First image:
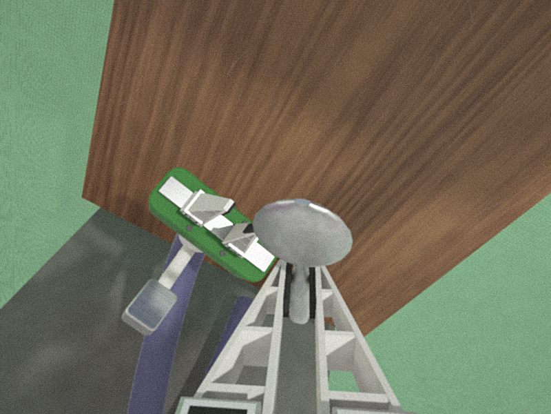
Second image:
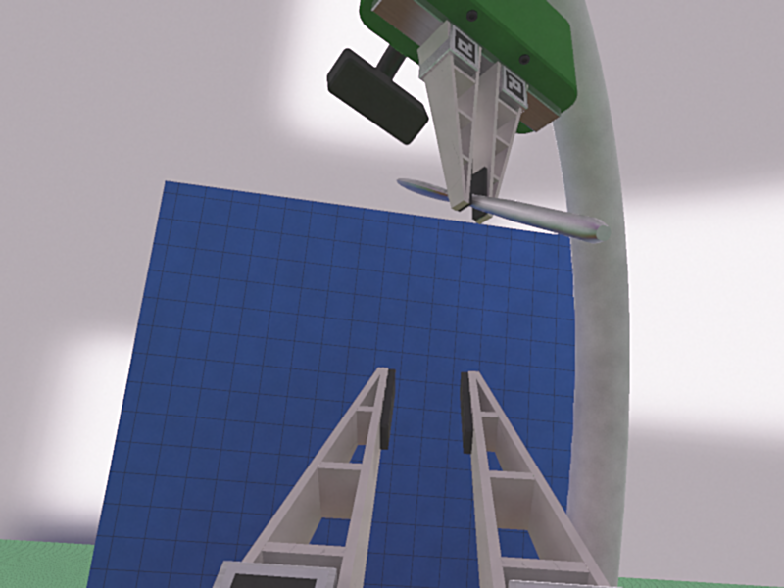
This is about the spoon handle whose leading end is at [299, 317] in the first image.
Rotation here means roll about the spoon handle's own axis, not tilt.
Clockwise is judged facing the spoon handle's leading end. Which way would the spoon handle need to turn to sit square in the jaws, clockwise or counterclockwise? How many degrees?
Clockwise, 9°
